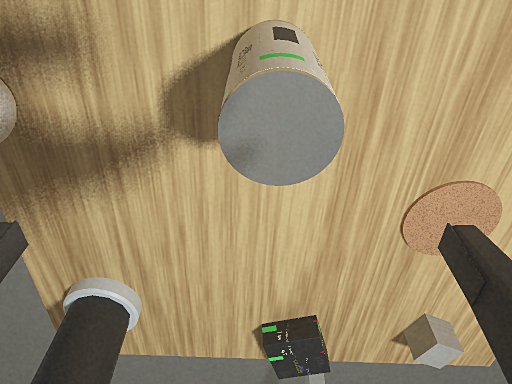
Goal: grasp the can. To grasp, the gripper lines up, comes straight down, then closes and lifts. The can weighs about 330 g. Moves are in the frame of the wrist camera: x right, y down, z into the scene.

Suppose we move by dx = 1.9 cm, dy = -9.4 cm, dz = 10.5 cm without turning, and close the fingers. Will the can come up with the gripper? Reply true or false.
false
